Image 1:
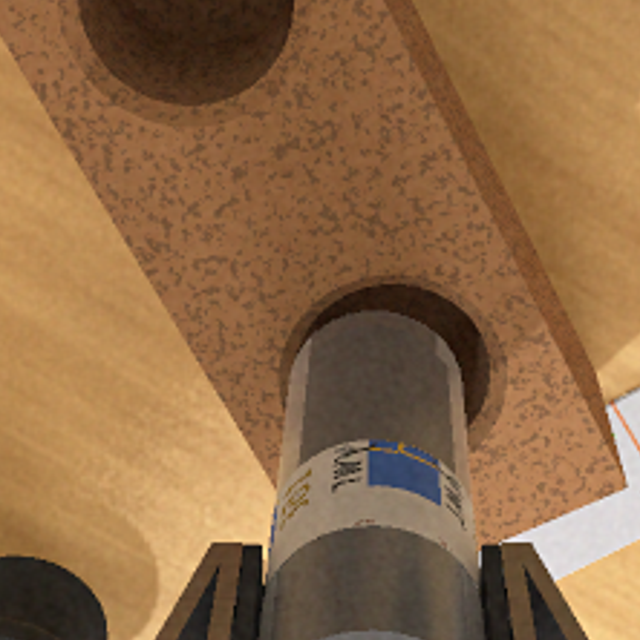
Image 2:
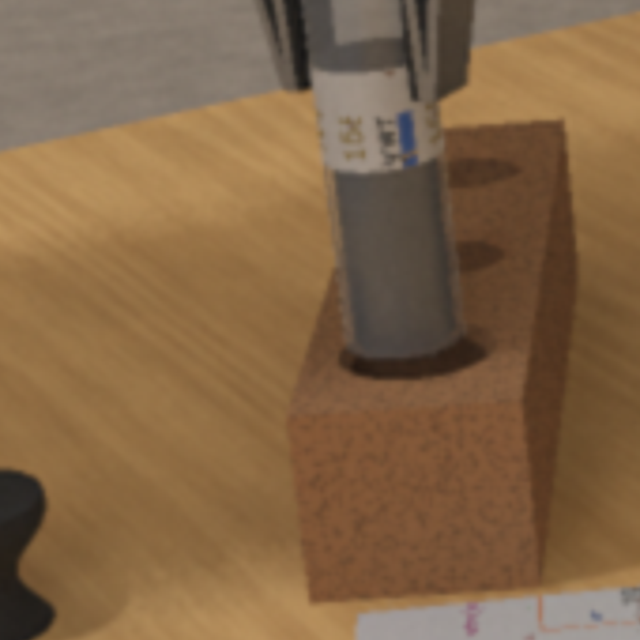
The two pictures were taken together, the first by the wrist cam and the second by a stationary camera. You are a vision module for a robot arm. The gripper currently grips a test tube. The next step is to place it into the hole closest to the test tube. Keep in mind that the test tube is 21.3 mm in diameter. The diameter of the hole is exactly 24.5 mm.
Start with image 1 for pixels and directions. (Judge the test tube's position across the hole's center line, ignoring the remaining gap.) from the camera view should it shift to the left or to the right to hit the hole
to the right
